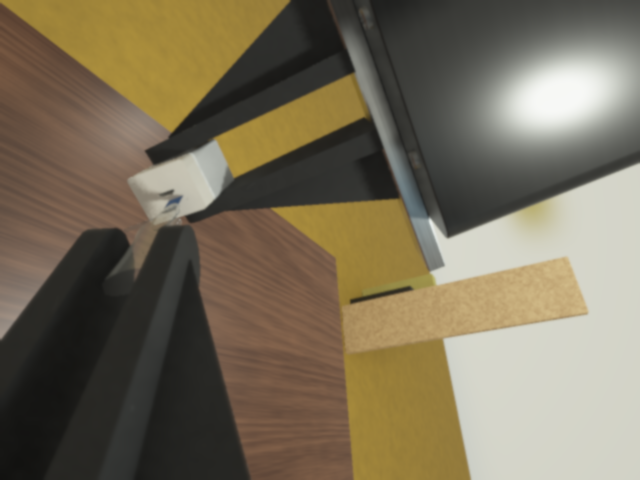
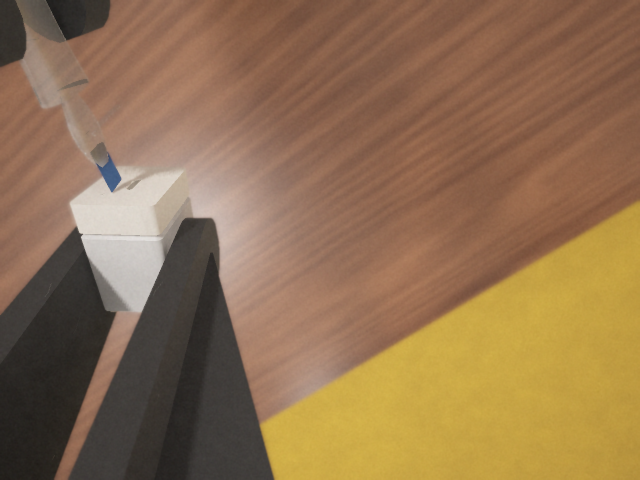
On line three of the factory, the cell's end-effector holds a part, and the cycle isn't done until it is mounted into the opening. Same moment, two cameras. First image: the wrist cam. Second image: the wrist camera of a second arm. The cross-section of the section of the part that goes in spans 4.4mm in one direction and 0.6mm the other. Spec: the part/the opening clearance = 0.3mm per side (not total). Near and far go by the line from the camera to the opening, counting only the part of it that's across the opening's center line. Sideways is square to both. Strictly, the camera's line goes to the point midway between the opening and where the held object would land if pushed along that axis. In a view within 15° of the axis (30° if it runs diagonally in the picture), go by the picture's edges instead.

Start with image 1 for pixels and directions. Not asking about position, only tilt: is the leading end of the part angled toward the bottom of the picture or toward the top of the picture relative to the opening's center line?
up
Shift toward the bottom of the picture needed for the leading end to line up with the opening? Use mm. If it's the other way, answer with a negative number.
-2.6
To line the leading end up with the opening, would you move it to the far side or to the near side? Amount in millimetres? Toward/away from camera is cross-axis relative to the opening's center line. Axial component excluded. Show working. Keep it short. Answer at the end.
Image 1: leading end at (176, 198), opening at (166, 193)
Image 2: leading end at (115, 186), opening at (133, 183)
Let g be the gap along the axis, d the offset away from image 1's camera, and s the offset downward in image 1
s ≈ 2.6 mm
In image 1 it looks -1.2 mm out along the axis: 0.58 g + 0.81 d - 0.02 s = -1.2
In image 2 it looks 0.1 mm out along the axis: 0.93 g + 0.35 d + 0.08 s = 0.1
Solving: g = 0.6 mm, d = -1.8 mm
Answer: far side, 1.8 mm
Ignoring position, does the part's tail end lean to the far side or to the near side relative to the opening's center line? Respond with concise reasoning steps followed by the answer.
Leading end at (176, 198)
30 mm back along its center line: (141, 258)
If it were straight, that would be at (108, 252)
The difference has a component of 17.0 px to the near side
At about 3.77 px/mm, that's 17.0 / 3.77 = 4.5 mm
Its tail end leans asin(4.5 / 30) = 9° that way, so its leading end points to the far side
Answer: near side
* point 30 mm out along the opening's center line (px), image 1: (95, 245)
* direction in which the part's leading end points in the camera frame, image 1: [-0.07, -0.49, 0.87]
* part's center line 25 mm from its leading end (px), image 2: (35, 34)
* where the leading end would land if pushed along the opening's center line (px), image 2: (116, 188)
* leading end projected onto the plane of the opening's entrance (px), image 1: (177, 198)
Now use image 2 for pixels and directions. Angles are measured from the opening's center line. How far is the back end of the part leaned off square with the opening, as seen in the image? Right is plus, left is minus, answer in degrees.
-11°
